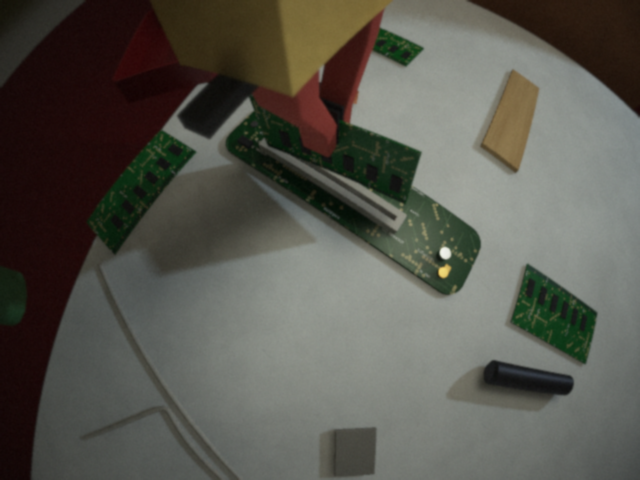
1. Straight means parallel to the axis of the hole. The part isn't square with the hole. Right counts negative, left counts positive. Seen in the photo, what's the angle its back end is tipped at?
7°
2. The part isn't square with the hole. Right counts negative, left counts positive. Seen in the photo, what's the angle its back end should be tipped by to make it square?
-7°
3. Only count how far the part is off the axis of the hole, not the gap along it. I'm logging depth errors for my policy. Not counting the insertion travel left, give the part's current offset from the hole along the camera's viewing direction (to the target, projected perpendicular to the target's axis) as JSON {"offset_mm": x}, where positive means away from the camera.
{"offset_mm": -1.5}
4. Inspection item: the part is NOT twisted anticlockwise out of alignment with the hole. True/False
False
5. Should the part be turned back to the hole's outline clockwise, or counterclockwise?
clockwise
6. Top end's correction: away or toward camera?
toward
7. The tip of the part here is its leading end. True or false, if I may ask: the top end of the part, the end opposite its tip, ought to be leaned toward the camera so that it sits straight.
True
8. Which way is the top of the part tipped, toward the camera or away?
away
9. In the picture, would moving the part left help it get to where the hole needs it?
Yes
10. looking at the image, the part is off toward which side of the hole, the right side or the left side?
the right side
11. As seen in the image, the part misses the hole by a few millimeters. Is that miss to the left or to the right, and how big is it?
To the right, 1.1 mm
